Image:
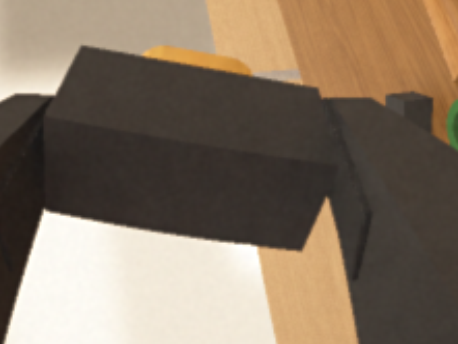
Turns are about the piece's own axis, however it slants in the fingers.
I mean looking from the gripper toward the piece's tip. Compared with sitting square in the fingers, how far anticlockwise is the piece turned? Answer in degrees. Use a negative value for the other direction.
-11
